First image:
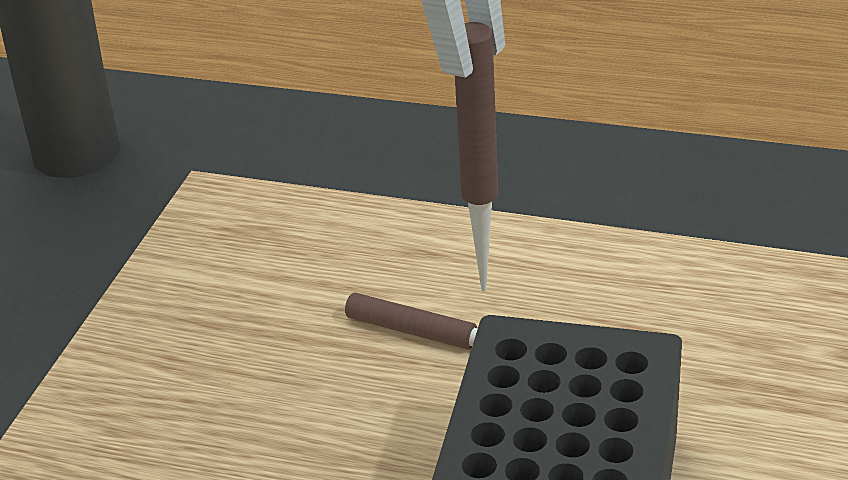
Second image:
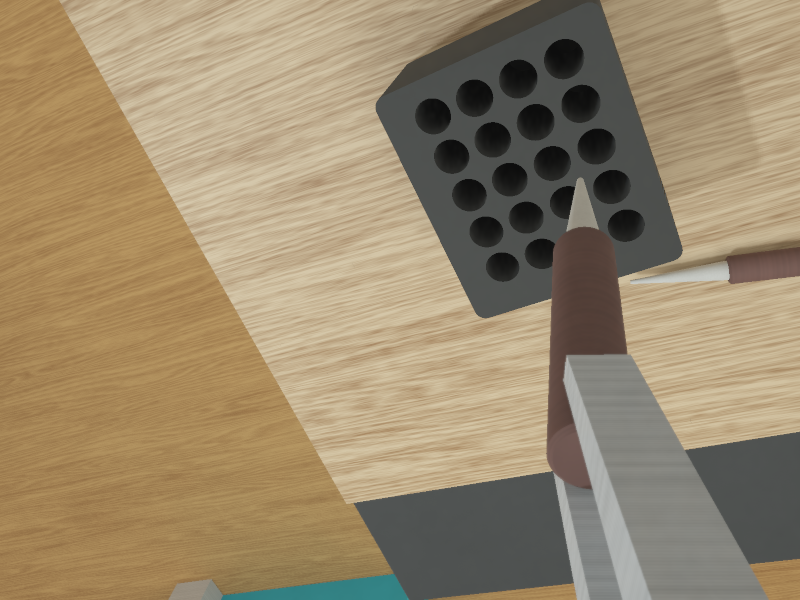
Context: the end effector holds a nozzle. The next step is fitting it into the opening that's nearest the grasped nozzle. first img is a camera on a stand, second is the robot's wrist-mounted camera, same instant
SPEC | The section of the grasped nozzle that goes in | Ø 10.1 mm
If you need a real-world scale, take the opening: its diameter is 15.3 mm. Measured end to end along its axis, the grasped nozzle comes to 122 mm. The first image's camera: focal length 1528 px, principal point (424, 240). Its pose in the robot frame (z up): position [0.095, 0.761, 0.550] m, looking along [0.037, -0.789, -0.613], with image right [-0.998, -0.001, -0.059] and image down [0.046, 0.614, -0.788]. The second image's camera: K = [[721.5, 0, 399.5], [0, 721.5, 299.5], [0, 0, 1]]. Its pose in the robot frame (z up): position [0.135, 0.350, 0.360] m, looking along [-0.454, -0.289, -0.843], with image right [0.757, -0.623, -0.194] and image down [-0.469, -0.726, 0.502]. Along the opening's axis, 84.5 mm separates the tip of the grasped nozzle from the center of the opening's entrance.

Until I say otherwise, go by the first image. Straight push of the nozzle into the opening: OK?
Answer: Yes. It's lined up and straight, so guide it straight in.
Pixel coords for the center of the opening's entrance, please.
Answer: (487, 434)
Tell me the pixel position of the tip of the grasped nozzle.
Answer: (483, 289)
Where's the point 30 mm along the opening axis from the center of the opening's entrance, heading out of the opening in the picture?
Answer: (485, 385)
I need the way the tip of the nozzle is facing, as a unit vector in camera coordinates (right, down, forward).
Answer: [0.06, 0.79, 0.61]
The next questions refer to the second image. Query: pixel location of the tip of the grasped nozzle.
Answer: (580, 180)
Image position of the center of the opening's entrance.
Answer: (580, 104)
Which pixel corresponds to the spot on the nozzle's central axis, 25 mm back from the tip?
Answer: (581, 214)
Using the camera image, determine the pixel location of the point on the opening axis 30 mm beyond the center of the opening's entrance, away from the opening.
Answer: (582, 126)
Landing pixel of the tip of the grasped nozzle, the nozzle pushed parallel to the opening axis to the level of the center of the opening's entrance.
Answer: (576, 104)
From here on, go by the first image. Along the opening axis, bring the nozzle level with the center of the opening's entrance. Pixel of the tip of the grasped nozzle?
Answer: (490, 435)
